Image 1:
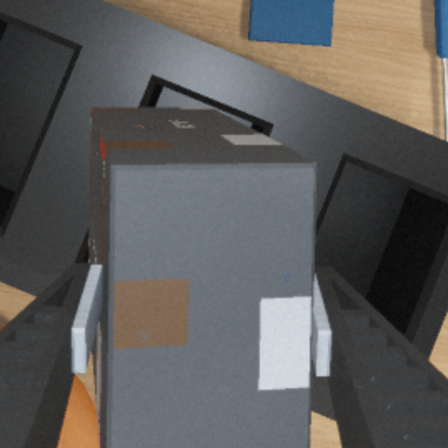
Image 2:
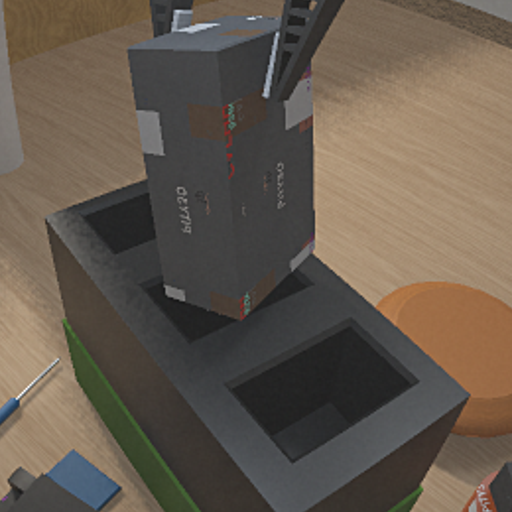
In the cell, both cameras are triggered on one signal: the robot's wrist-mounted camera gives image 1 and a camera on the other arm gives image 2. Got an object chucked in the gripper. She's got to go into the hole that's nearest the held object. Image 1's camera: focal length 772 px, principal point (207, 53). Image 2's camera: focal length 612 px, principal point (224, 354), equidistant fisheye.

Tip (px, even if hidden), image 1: (150, 205)
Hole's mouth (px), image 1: (173, 195)
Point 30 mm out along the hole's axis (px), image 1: (168, 213)
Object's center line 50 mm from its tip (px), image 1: (177, 261)
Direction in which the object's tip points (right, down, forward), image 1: [-0.18, -0.03, 0.98]
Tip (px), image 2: (243, 272)
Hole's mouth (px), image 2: (227, 283)
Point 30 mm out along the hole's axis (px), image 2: (229, 219)
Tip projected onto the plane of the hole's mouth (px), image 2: (242, 287)
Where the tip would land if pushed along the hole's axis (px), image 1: (152, 201)

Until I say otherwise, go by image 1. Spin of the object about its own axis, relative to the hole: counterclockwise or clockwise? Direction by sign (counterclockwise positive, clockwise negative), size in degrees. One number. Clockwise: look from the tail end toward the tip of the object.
22

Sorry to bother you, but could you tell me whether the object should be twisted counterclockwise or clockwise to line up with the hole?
Clockwise

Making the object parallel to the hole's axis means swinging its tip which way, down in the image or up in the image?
Down

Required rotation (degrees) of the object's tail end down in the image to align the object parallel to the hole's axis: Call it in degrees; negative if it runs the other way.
-4

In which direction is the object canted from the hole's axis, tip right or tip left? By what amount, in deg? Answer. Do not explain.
Left, 10°

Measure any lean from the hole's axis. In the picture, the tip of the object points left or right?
left

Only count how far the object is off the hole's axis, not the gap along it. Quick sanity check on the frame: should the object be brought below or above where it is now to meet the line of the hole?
Above

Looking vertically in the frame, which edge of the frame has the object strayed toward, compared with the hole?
The bottom edge

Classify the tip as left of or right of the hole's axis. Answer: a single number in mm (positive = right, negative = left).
-5.9

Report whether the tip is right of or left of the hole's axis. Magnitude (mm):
Left, 5.9 mm

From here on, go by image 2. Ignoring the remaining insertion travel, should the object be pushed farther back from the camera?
Yes.

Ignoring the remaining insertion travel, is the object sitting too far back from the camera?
No.

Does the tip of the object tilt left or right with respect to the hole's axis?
Right

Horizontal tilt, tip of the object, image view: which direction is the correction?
Left
